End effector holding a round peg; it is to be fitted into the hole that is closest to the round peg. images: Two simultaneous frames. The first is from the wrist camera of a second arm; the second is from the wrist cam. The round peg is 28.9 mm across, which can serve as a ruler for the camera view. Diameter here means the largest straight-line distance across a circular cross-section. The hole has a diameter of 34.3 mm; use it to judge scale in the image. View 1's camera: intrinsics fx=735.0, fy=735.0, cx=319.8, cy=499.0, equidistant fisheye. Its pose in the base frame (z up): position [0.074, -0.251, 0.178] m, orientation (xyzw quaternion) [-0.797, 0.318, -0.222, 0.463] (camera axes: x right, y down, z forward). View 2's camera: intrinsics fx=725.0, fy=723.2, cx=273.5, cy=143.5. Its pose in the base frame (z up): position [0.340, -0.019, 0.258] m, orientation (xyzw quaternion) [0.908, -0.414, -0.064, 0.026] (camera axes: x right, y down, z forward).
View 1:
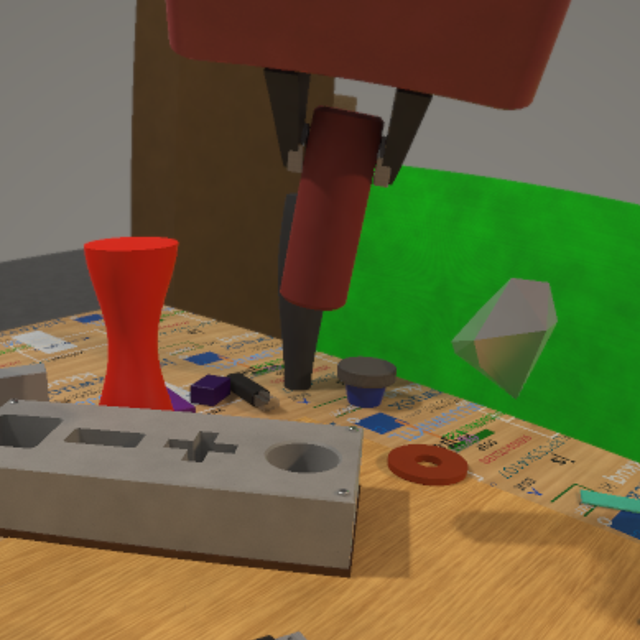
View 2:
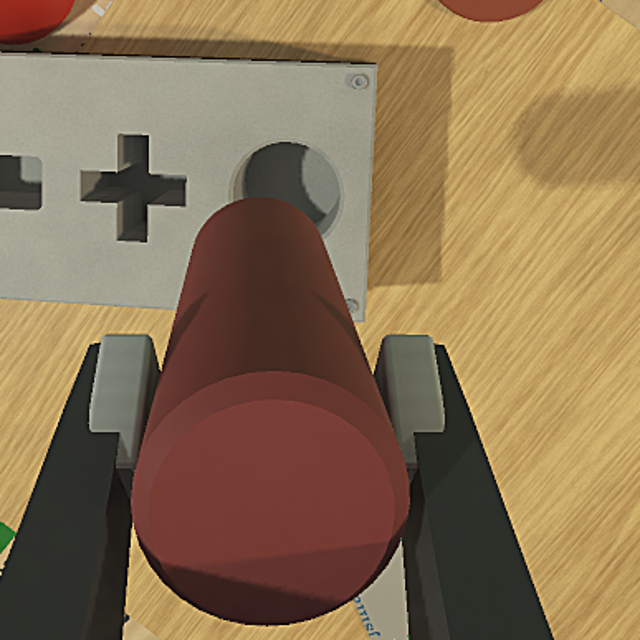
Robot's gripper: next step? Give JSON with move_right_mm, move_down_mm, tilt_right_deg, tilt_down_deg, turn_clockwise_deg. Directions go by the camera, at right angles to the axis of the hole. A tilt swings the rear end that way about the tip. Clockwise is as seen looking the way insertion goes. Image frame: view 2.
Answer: {"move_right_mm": 0.0, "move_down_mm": -1.0, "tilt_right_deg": -8, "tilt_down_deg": -3, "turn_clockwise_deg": 0}
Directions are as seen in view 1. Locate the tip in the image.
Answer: (312, 301)
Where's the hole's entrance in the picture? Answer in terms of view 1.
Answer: (303, 455)
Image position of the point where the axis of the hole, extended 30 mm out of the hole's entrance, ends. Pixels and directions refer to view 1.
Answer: (306, 395)
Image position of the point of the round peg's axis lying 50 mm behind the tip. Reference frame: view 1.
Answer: (334, 188)
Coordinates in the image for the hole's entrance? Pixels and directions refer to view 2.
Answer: (285, 196)
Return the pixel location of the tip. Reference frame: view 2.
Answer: (258, 260)
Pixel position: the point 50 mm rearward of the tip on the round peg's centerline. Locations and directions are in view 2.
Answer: (264, 365)
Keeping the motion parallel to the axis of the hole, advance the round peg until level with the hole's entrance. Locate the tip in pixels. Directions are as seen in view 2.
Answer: (286, 199)
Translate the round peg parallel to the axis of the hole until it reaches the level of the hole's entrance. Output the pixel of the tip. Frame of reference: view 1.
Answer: (303, 456)
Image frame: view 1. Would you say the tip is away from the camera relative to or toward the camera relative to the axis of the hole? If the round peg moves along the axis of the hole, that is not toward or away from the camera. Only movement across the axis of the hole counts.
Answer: Toward
